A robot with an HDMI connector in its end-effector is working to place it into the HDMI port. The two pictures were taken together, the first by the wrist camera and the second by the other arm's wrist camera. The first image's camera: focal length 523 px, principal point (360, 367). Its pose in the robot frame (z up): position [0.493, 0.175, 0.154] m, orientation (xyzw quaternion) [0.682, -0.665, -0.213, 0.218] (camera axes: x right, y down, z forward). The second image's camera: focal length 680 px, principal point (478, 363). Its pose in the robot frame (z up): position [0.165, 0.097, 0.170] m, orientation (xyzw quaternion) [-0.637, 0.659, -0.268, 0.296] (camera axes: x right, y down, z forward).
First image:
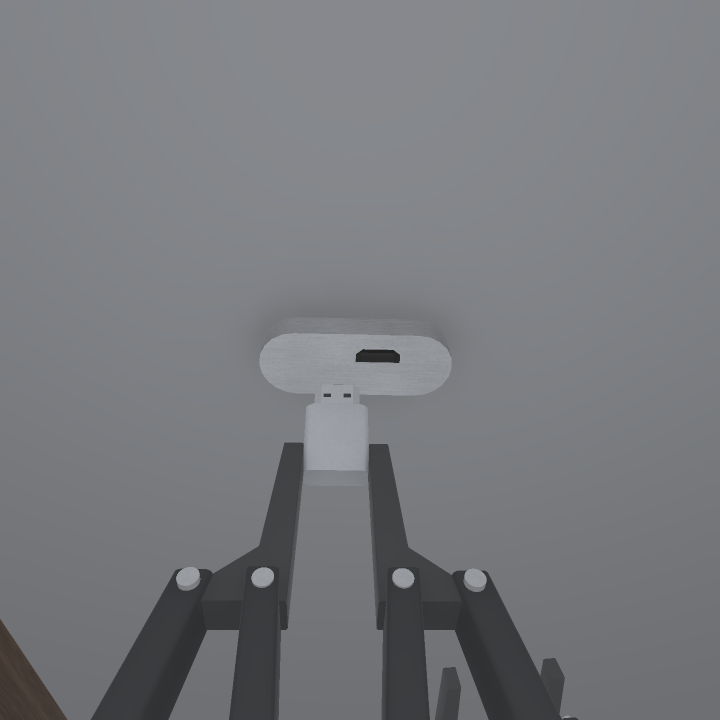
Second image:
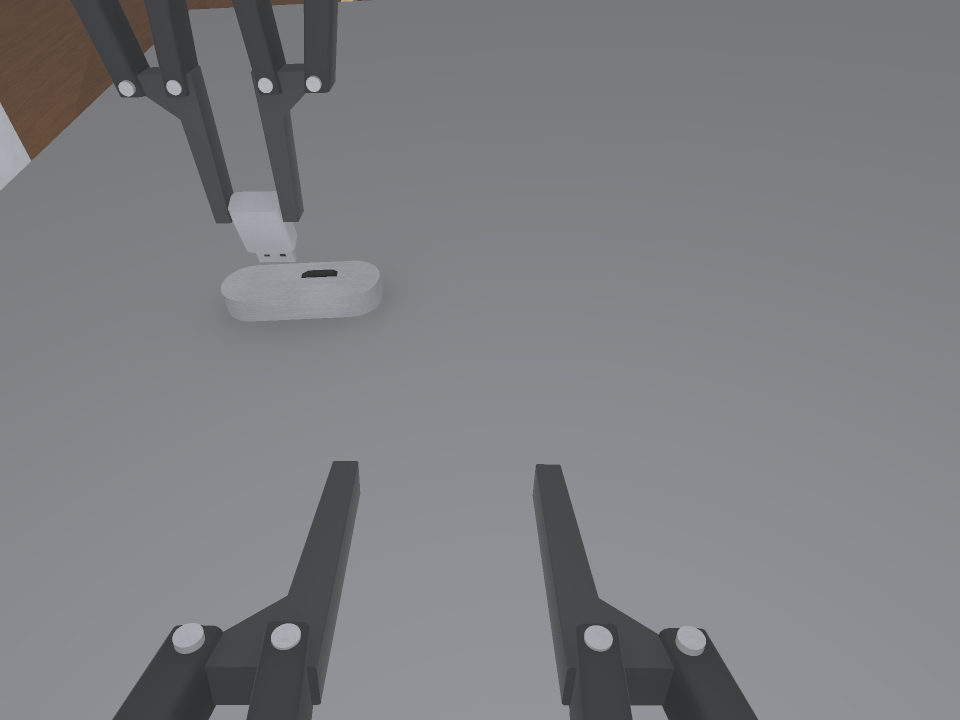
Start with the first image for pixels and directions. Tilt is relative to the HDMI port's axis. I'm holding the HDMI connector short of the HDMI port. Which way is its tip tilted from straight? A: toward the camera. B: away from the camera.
A
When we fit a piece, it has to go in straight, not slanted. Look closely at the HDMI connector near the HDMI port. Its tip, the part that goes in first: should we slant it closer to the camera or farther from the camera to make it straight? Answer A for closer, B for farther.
B
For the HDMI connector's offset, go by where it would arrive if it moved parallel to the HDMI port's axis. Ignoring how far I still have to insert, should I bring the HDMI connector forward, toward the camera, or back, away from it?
I should bring it forward.
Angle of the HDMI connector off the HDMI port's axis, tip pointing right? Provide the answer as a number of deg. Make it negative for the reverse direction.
-0.9
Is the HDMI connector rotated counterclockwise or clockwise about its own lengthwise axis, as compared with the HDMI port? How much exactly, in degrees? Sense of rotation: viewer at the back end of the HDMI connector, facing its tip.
clockwise, 1.2°
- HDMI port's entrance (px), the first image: (377, 355)
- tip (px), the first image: (337, 388)
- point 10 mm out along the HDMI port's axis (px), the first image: (378, 373)
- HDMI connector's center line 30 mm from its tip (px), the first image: (335, 474)
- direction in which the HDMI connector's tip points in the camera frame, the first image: [-0.01, -0.79, 0.61]
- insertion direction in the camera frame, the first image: [0.00, -0.58, 0.81]
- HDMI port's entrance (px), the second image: (319, 273)
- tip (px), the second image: (278, 257)
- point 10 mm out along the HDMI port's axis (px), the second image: (314, 253)
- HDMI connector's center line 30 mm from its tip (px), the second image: (255, 204)
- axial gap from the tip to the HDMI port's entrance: 12 mm
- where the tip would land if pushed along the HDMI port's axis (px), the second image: (286, 281)
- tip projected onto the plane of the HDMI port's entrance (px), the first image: (338, 367)
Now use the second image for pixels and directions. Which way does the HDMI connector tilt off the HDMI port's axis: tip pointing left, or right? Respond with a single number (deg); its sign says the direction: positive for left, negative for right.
-4.1
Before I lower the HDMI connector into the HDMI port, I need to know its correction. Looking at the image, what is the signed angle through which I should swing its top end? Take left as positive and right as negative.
-4.1°
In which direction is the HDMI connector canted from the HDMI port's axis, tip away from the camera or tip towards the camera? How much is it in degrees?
away, 16.2°
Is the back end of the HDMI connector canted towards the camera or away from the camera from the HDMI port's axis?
towards
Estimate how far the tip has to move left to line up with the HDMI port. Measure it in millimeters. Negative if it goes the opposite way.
-14
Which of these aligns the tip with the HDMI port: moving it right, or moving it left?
right
